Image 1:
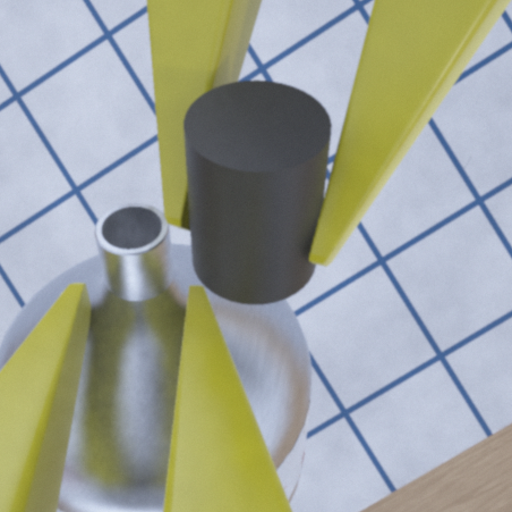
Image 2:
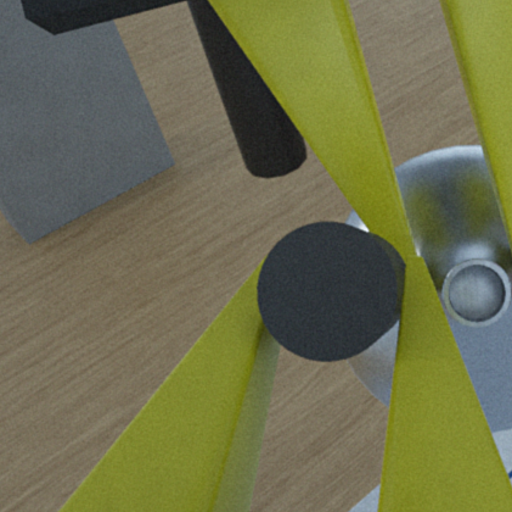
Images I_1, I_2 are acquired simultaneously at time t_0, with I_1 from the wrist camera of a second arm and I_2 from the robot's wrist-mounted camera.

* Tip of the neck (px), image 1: [131, 227]
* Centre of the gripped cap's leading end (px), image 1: [254, 257]
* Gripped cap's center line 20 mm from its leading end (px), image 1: [257, 146]
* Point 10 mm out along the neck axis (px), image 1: [123, 175]
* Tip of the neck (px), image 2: [477, 293]
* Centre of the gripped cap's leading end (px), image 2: [352, 286]
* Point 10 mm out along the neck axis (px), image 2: [478, 295]
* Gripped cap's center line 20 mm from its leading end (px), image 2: [331, 290]
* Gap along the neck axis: 0.6 mm
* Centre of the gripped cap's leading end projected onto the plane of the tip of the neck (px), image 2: [353, 286]
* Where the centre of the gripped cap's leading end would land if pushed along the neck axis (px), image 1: [254, 260]

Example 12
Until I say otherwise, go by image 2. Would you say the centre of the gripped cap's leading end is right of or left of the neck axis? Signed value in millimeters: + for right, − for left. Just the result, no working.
-19.1

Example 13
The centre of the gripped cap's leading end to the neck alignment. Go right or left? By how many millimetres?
Right, 19.1 mm

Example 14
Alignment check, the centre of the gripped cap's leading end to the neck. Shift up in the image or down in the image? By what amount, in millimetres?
Down, 1.1 mm

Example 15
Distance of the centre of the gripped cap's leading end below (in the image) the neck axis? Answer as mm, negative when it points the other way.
-1.1

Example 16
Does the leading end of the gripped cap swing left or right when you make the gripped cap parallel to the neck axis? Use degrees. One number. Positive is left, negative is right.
1
